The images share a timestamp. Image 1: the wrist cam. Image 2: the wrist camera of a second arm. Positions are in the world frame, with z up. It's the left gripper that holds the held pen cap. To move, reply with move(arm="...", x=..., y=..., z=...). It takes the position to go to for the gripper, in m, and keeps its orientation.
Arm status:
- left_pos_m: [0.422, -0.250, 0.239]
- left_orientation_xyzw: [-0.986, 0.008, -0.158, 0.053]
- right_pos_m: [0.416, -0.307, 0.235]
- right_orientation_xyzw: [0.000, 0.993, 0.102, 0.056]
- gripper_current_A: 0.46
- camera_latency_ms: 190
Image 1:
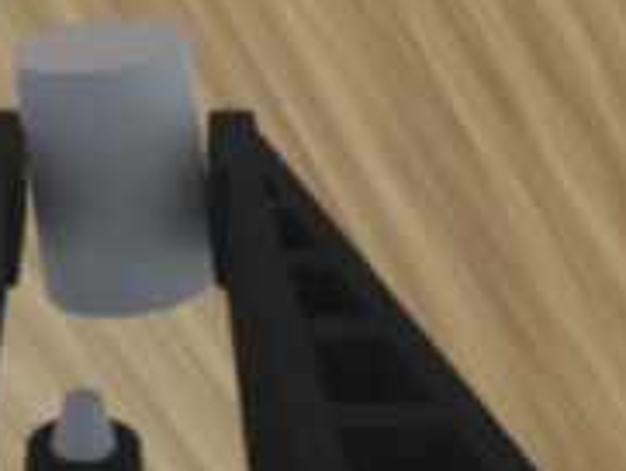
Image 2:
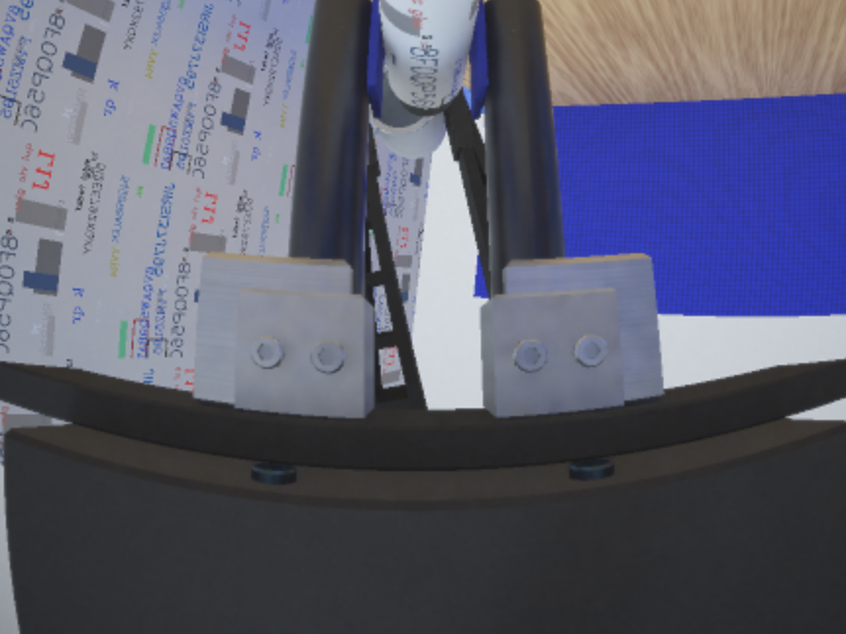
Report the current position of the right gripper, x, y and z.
[0.416, -0.307, 0.235]
